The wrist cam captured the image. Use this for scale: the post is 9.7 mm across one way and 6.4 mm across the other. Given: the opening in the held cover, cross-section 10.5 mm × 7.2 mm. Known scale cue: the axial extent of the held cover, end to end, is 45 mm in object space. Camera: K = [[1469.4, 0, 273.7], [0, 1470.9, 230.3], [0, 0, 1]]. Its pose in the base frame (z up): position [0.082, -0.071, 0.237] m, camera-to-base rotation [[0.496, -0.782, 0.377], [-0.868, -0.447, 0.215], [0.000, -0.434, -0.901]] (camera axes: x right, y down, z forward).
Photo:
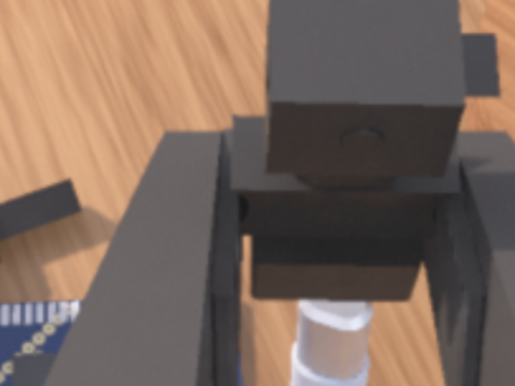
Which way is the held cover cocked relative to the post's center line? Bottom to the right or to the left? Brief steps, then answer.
Bottom at [329, 241]
30 mm back along its center line: [352, 114]
If it were straight, that would be at [340, 111]
The difference has a component of 12.1 px to the right
At about 10.14 px/mm, that's 12.1 / 10.14 = 1.2 mm
Its top leans asin(1.2 / 30) = 2° that way, so its bottom points to the left
Answer: Left
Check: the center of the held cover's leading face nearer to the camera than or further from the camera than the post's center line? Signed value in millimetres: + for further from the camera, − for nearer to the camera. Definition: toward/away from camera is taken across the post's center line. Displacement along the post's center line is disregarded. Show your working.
Bottom at [329, 241], post at [336, 299]
Gap along the axis ≈ 16.5 mm
Pushed straight on, it lands at [325, 296]
Its miss has a component of 1.8 px further from the camera
Scale that way ≈ 7.24 px/mm
Offset = 1.8 / 7.24 = 0.2 mm
Answer: 0.2
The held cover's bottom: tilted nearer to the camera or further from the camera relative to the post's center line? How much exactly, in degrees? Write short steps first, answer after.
If it were straight, the held cover would be seen about 25° from end-on
It's seen about 25° from end-on
Its top leans 25 - 25 = 0°
Answer: 0 deg
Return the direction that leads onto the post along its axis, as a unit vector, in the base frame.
[0.00, 0.00, -1.00]
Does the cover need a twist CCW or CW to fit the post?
It needs a 20° twist CW.
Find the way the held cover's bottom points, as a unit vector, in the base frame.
[-0.01, 0.04, -1.00]
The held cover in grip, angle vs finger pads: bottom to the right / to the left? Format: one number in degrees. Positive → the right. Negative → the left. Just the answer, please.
-2
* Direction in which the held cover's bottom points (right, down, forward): [-0.04, 0.42, 0.91]
